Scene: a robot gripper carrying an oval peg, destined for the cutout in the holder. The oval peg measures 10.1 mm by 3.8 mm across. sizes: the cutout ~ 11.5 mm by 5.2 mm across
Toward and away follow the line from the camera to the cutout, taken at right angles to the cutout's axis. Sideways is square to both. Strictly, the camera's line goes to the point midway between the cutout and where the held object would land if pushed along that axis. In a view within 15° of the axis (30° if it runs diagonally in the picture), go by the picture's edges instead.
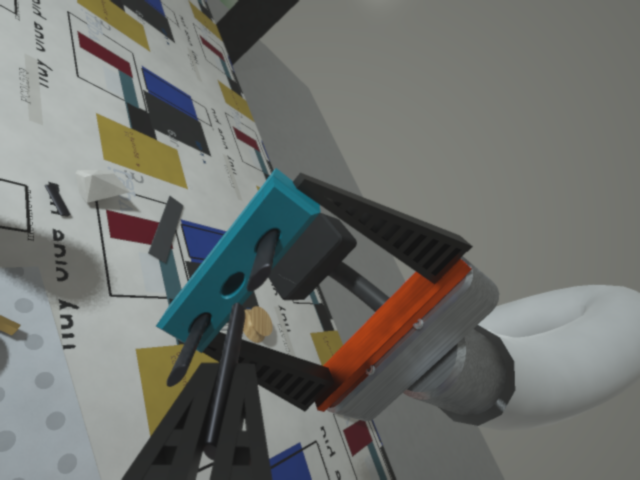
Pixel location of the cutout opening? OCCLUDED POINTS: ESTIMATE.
(232, 285)

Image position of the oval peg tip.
(238, 313)

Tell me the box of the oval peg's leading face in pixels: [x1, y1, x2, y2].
[231, 301, 245, 323]

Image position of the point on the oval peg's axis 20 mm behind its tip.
(225, 383)

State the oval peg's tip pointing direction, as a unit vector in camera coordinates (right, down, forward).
[-0.01, -0.67, 0.74]

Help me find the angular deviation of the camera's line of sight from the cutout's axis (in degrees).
29.6

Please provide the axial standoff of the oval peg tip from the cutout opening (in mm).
27.1

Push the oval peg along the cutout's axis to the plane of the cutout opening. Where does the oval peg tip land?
(251, 270)

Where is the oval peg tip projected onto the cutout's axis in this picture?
(215, 330)

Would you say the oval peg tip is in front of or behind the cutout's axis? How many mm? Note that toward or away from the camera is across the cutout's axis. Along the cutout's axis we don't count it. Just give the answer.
7.6 mm in front

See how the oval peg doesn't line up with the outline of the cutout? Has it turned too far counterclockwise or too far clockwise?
counterclockwise

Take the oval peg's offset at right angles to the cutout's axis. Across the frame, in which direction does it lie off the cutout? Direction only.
right

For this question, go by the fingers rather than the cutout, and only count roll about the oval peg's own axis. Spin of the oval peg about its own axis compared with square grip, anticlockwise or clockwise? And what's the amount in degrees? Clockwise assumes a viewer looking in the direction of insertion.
0.1 deg anticlockwise

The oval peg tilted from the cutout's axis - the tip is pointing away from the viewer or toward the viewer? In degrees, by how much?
20.7 deg toward

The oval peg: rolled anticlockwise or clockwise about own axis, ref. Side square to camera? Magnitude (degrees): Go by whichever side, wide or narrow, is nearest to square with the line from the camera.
10.0 deg anticlockwise

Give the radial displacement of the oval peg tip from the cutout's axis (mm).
8.9
